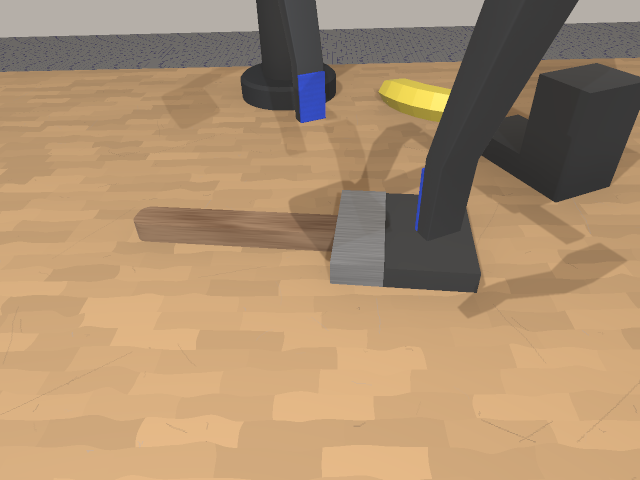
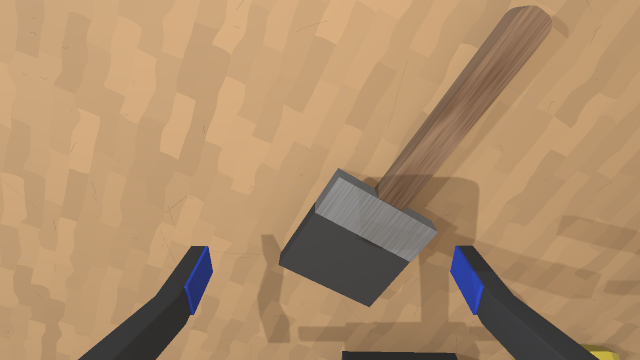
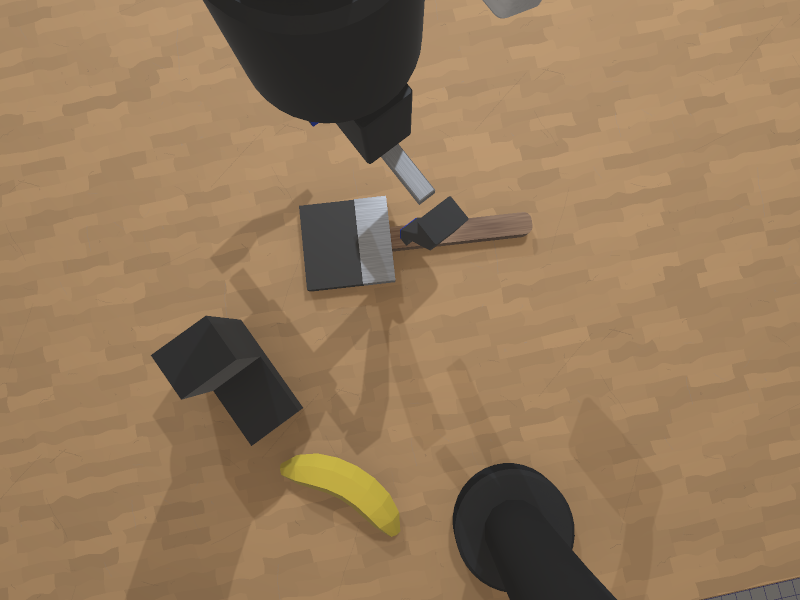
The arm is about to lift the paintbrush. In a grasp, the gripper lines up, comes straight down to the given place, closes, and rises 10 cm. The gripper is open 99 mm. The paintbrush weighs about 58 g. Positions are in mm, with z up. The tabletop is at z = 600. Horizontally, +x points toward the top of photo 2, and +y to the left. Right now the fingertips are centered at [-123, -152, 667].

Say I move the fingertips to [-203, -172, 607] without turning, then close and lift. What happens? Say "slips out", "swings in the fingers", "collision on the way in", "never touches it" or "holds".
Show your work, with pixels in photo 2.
Open fingertips: [283, 298] and [428, 298]
Their height above the table: 7 mm
Way in: clear.
The fingers overlap it by 5 mm from their tips.
They meet a corner or a slope.
That's too steep for friction to hold.
Answer: slips out

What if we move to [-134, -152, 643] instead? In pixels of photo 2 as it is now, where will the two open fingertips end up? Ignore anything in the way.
[229, 247] and [430, 246]

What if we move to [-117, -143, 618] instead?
[219, 192] and [403, 191]

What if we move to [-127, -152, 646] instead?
[225, 239] and [434, 238]

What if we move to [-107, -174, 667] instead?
[261, 227] and [515, 227]

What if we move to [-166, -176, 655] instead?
[277, 313] and [476, 313]

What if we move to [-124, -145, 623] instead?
[222, 208] and [407, 207]
